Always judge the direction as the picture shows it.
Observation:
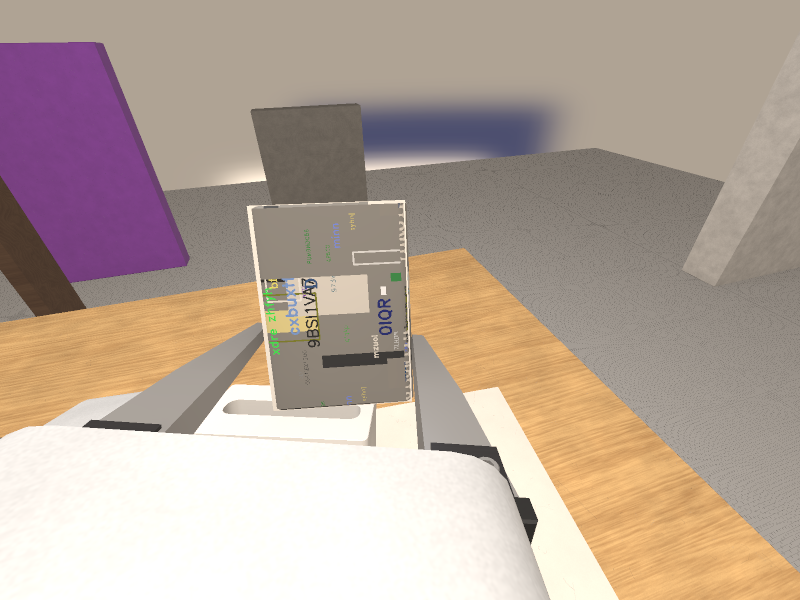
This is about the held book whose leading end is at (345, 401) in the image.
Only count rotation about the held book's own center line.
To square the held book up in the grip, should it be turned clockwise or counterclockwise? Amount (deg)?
clockwise, 3°
